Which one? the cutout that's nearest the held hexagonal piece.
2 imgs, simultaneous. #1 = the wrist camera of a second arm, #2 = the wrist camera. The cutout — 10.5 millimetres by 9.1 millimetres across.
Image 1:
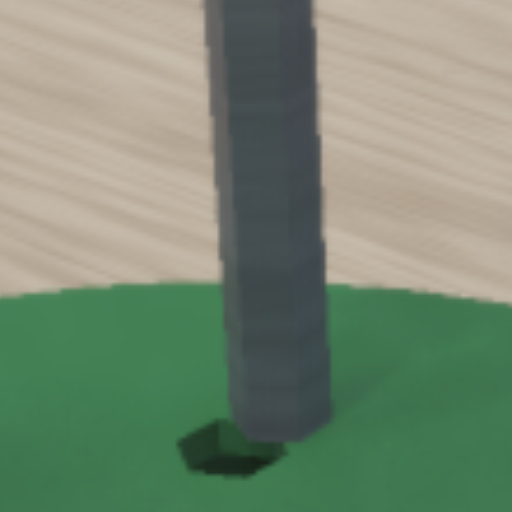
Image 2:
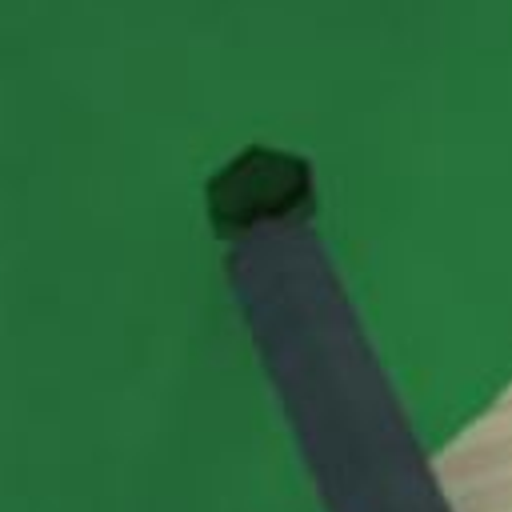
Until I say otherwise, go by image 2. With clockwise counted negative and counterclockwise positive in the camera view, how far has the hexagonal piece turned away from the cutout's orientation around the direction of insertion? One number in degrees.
+7°

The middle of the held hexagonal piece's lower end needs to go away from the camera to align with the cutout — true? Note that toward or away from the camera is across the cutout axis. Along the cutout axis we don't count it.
no
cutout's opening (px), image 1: (231, 448)
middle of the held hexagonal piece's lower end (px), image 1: (281, 418)
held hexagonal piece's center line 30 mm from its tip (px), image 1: (264, 118)
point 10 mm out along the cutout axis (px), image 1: (226, 351)
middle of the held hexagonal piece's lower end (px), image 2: (274, 264)
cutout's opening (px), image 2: (261, 198)
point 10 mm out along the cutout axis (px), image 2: (286, 255)
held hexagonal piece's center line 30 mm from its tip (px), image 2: (359, 451)
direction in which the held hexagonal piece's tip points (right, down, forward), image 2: [-0.25, -0.46, 0.85]
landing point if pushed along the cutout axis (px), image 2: (274, 263)
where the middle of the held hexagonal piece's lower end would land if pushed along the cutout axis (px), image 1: (281, 419)

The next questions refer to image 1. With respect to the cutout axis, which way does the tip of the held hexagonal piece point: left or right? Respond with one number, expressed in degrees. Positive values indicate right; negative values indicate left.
1
